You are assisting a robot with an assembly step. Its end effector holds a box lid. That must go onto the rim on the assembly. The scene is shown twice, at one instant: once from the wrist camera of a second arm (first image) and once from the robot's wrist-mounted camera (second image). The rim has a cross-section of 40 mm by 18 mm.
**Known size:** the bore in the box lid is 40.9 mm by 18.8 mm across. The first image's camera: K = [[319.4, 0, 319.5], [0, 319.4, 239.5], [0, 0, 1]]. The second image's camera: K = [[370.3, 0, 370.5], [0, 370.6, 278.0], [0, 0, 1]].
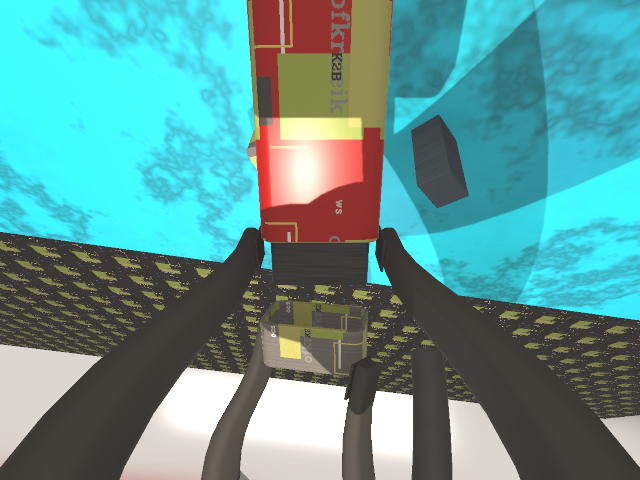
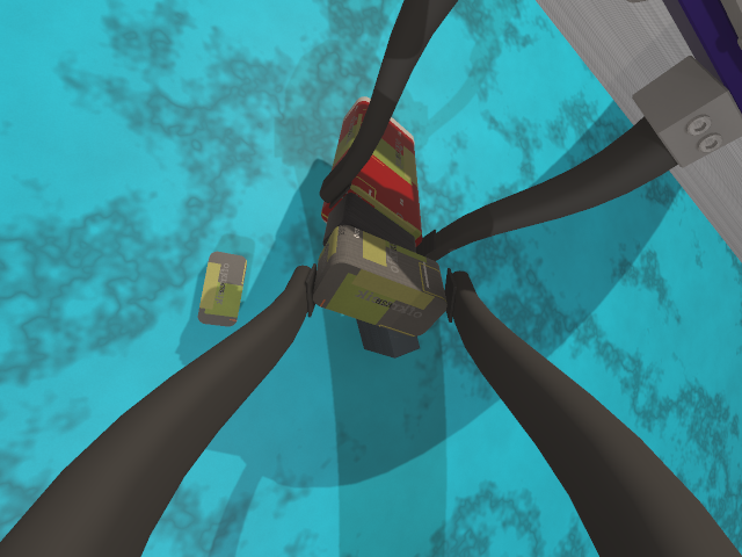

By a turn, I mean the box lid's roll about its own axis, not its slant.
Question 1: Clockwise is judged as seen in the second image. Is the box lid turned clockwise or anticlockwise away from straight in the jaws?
clockwise

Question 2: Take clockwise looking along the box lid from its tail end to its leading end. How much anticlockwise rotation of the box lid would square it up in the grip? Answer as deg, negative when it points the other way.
27
